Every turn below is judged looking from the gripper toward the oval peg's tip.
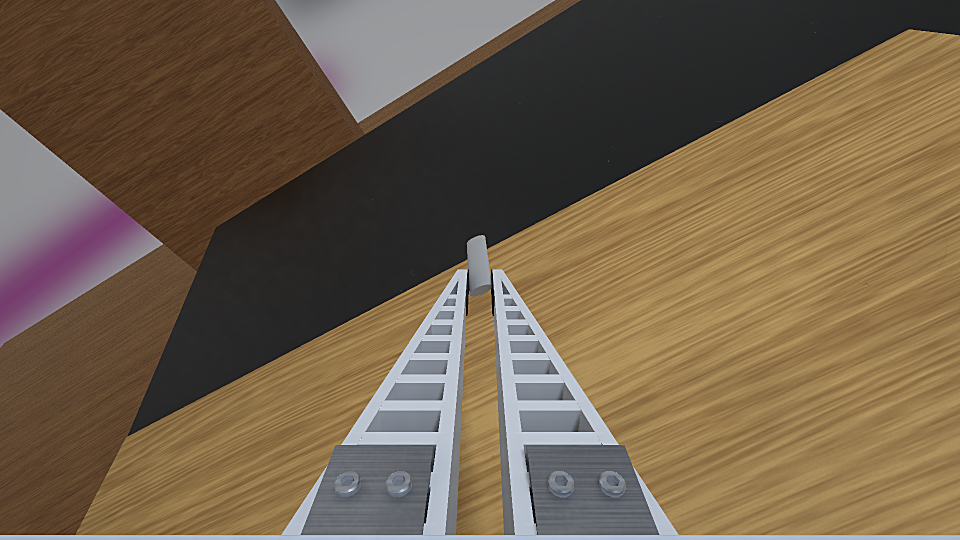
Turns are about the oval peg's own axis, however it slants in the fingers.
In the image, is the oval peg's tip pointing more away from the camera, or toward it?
away
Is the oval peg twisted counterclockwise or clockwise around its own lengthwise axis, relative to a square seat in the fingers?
counterclockwise
